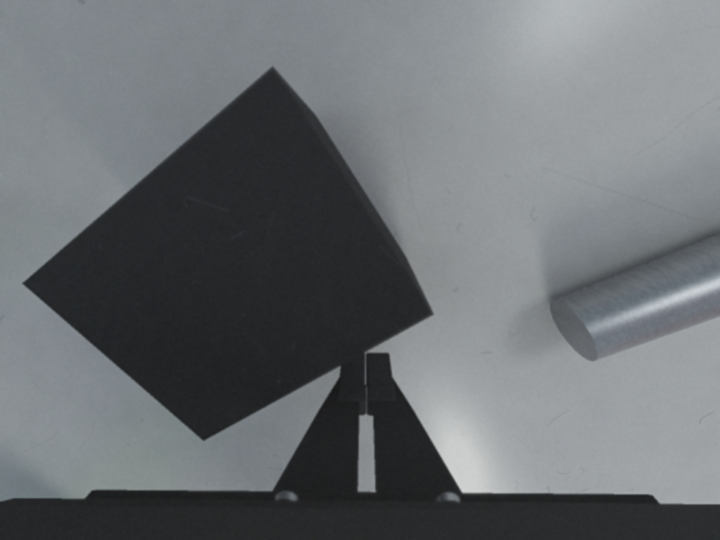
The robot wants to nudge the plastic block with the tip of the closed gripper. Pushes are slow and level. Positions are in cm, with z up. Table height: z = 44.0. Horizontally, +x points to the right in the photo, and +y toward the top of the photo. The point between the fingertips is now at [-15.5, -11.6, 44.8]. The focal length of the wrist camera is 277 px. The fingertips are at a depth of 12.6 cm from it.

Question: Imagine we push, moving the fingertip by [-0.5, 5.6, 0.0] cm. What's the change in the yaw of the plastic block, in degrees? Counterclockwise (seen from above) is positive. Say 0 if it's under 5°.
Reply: 27
